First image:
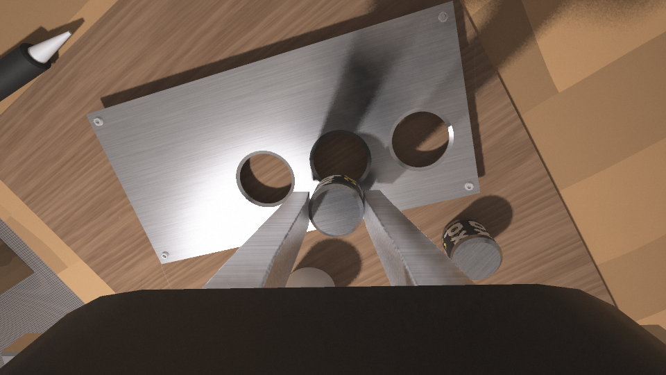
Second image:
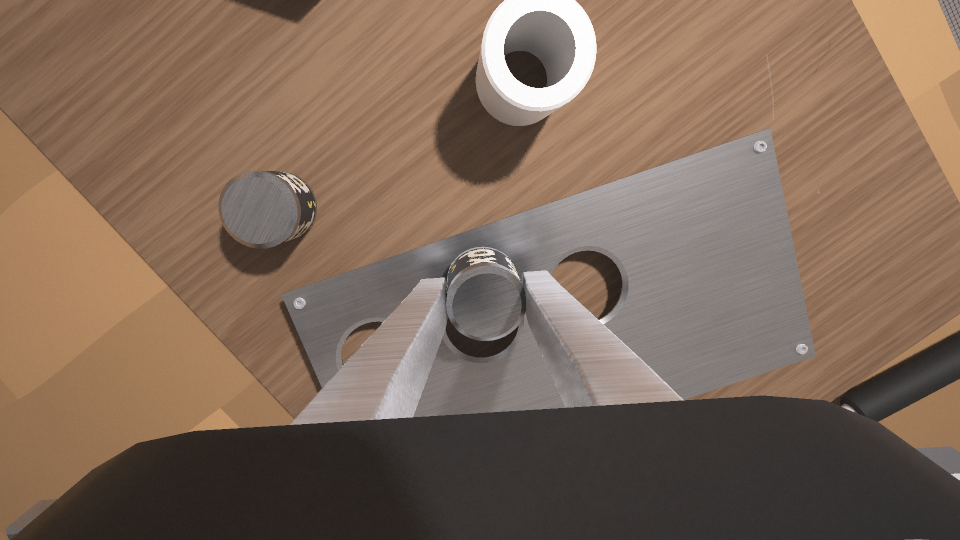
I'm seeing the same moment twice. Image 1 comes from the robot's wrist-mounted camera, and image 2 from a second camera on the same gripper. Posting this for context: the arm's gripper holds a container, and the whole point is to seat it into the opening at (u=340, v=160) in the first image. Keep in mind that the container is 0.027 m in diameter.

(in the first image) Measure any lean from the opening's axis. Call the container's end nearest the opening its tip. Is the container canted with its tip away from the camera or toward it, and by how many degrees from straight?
Tip away from the camera, 6°

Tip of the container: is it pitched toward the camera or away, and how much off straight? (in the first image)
Away, 6°

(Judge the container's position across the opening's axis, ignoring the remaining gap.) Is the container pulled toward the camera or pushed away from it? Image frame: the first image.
pushed

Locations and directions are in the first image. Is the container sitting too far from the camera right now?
Yes

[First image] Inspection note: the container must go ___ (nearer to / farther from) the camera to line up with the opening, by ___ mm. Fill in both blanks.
Nearer to, 19 mm
